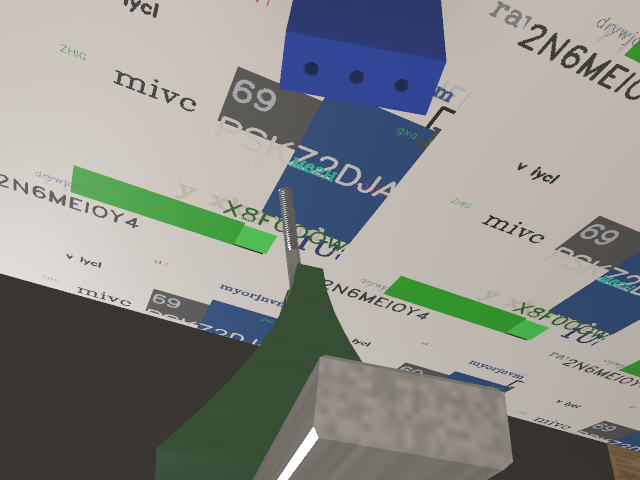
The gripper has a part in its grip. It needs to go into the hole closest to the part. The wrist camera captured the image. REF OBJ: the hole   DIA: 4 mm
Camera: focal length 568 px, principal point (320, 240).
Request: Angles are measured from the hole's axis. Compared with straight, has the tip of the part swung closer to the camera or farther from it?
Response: closer
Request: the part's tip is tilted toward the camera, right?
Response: yes
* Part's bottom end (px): (285, 189)
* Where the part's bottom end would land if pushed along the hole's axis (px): (306, 67)
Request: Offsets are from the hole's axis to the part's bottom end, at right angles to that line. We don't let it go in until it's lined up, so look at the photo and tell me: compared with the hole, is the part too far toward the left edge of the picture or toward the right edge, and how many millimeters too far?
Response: Toward the left edge, 1.4 mm
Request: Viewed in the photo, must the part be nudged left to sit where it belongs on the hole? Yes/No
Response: No
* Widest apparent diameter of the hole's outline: 15 px
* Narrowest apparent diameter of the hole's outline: 13 px
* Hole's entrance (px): (311, 69)
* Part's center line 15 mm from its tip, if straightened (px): (275, 244)
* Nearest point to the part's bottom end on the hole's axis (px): (291, 191)
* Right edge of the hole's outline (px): (318, 70)
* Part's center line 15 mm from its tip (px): (293, 256)
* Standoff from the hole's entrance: 44.7 mm
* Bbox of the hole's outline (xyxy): [303, 62, 318, 75]
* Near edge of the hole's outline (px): (312, 62)
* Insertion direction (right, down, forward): [0.09, -0.78, 0.62]
